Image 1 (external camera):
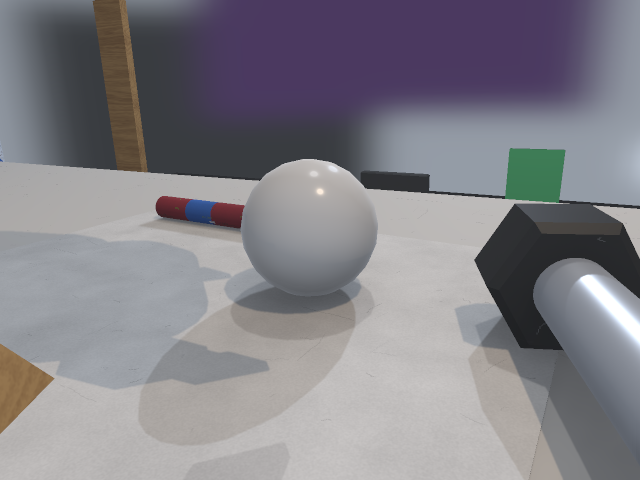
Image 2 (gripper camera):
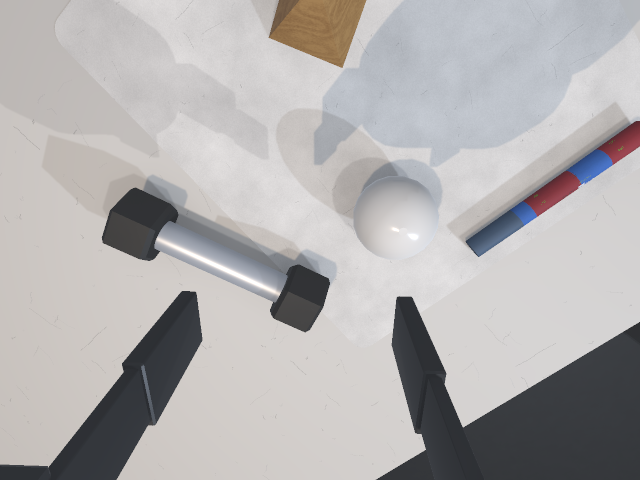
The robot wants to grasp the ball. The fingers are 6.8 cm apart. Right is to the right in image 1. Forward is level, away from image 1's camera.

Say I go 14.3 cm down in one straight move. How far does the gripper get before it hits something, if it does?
About 11.3 cm
